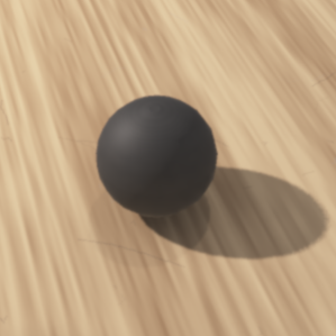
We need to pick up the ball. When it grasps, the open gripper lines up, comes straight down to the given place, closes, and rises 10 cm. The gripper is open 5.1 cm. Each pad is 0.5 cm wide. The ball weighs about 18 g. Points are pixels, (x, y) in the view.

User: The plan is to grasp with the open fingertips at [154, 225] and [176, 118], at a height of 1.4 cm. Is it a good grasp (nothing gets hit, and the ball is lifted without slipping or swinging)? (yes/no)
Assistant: yes
